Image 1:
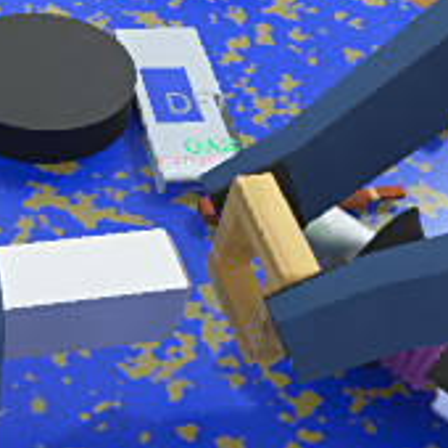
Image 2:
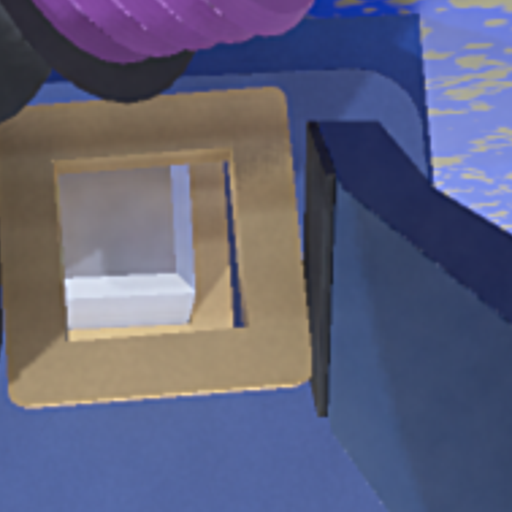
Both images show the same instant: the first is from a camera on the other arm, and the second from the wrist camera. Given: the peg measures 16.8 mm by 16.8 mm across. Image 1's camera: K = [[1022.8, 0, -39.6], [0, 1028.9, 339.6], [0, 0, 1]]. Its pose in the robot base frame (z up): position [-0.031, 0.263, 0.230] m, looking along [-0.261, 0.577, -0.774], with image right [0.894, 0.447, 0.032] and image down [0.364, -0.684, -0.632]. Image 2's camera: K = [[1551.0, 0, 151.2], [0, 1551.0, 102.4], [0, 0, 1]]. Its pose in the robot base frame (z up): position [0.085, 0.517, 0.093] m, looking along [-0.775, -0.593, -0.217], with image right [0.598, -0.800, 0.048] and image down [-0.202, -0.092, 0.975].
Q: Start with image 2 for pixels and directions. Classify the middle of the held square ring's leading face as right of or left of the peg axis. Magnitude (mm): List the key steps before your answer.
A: Leading end at (150, 252), peg at (114, 217)
Gap along the axis ≈ 11.7 mm
Pushed straight on, it lands at (150, 265)
Its miss has a component of 36.3 px right
Scale that way ≈ 9.21 px/mm
Offset = 36.3 / 9.21 = 3.9 mm
Answer: right, 3.9 mm
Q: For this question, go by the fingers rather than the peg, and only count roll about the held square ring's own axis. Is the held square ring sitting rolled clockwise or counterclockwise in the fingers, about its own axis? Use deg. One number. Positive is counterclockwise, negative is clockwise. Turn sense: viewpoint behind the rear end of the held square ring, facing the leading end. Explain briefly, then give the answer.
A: Across its leading end, its midline runs from (7, 264) to (292, 241)
Square in the fingers, that would run from (7, 252) to (292, 252)
So it's rolled about 5° counterclockwise
Answer: 5
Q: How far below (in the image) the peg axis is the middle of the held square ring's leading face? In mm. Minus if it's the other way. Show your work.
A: Leading end at (150, 252), peg at (114, 217)
Gap along the axis ≈ 11.7 mm
Pushed straight on, it lands at (150, 265)
Its miss has a component of 48.6 px down in the image
Scale that way ≈ 9.17 px/mm
Offset = 48.6 / 9.17 = 5.3 mm
Answer: 5.3
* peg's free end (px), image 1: (176, 283)
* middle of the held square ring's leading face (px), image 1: (240, 272)
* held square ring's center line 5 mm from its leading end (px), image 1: (262, 269)
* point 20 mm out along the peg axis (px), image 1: (264, 272)
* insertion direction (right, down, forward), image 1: [-0.98, 0.12, -0.14]
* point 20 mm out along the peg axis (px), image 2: (108, 187)
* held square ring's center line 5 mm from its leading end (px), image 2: (150, 246)
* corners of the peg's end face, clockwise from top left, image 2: (53, 162), (170, 156), (176, 273), (57, 279)
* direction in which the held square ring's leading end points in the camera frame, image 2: [0.00, 0.21, 0.98]
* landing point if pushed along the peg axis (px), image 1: (187, 278)
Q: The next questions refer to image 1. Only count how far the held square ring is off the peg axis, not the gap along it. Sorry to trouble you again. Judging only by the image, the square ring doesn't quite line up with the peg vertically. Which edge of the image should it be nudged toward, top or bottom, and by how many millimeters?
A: Bottom, 0.8 mm
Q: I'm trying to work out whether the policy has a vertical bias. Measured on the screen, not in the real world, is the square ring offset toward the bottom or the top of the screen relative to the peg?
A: Top
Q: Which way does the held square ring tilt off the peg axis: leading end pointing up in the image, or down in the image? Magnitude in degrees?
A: 0°
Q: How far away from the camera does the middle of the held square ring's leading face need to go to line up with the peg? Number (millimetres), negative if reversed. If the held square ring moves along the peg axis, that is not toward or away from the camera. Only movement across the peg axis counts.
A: 6.6
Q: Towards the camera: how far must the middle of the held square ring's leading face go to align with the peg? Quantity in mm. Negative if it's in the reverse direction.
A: -6.6
